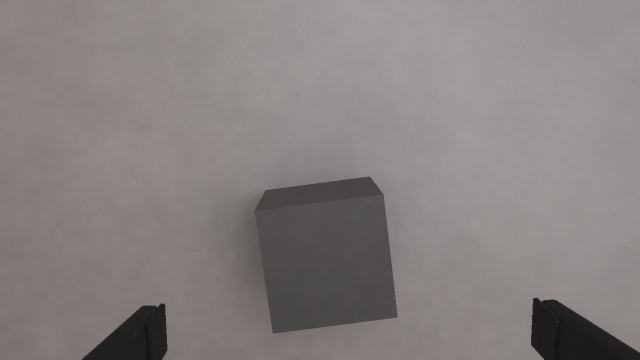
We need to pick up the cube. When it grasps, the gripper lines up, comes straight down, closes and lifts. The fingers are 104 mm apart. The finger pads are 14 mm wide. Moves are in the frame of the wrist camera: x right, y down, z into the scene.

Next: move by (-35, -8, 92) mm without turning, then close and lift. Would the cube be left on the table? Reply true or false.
true

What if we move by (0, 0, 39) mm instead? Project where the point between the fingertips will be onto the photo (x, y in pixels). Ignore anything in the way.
(343, 295)

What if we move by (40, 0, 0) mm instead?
(492, 324)

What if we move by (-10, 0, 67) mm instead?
(316, 280)

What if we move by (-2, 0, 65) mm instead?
(336, 281)

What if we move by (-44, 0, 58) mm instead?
(229, 284)

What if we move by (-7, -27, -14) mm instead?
(327, 232)
